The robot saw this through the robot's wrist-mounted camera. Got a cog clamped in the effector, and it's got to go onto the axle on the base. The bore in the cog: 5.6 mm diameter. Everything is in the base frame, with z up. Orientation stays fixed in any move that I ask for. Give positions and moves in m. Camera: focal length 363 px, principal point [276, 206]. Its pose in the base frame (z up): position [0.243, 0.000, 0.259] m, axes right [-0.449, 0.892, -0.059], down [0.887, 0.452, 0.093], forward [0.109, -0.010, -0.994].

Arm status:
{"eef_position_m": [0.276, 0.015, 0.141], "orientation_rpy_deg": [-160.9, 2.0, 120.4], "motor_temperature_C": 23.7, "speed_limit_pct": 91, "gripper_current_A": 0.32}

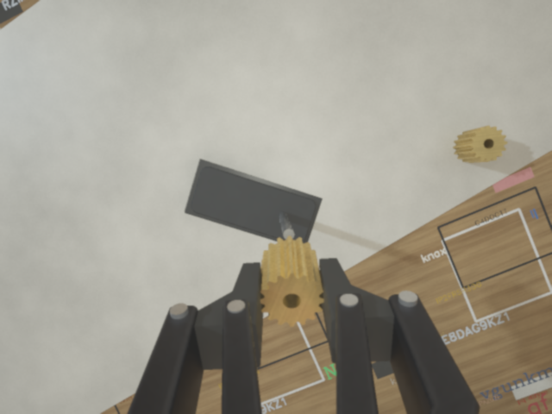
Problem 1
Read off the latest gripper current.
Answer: 0.32 A
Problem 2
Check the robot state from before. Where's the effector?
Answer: [0.276, 0.015, 0.141]
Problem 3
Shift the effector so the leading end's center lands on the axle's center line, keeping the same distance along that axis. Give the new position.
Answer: [0.273, 0.016, 0.141]
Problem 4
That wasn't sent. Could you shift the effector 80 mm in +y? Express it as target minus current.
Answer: [0.000, 0.080, 0.000]
